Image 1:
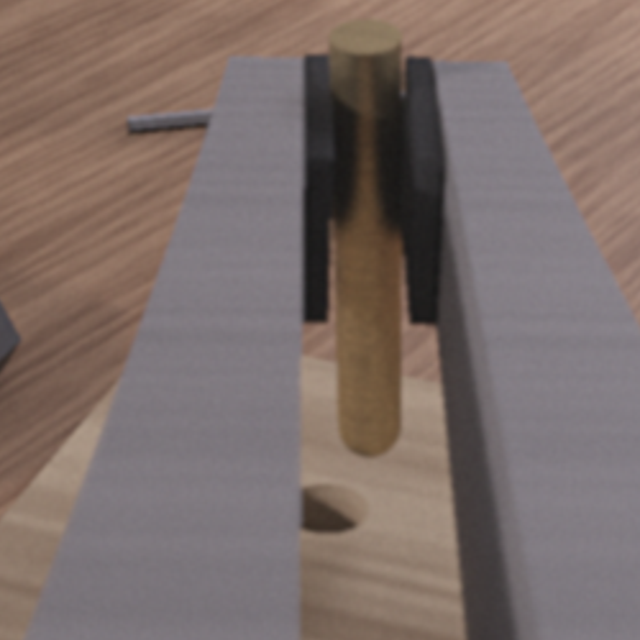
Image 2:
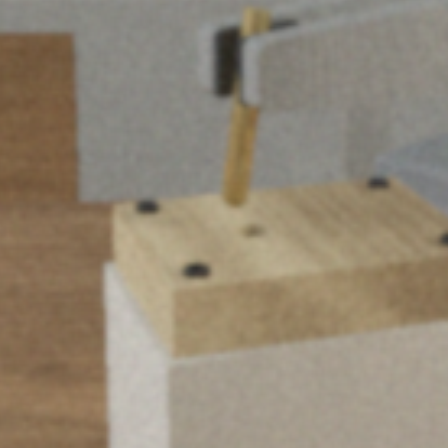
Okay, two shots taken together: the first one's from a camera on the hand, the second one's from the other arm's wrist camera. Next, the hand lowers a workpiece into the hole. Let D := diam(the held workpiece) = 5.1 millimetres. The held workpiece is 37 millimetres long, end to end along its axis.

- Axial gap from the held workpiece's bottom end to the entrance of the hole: 4 mm
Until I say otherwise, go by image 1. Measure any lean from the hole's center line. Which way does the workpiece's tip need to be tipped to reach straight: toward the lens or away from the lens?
Toward the lens, by 7°.
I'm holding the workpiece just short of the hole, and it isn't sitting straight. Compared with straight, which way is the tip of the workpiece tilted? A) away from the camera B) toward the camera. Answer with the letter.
A
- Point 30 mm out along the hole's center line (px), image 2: [253, 72]
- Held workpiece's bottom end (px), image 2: [233, 207]
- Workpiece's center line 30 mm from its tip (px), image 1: [366, 124]
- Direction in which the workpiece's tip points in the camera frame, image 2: [-0.13, 0.97, 0.21]
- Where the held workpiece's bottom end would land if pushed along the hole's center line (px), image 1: [368, 493]
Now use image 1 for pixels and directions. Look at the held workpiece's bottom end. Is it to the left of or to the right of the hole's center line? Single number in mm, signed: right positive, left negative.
3
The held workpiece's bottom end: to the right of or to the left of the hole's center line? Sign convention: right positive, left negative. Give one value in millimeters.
3
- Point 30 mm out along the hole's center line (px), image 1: [336, 165]
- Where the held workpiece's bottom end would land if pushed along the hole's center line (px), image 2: [233, 228]
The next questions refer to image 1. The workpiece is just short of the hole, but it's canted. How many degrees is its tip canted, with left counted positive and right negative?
-2°
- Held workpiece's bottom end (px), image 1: [369, 449]
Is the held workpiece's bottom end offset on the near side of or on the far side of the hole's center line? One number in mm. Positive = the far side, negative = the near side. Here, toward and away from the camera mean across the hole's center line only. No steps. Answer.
2
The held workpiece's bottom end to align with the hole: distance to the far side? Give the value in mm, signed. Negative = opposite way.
-2
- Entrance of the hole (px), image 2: [253, 230]
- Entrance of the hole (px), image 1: [326, 508]
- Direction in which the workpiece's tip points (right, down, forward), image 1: [0.01, 0.84, 0.54]
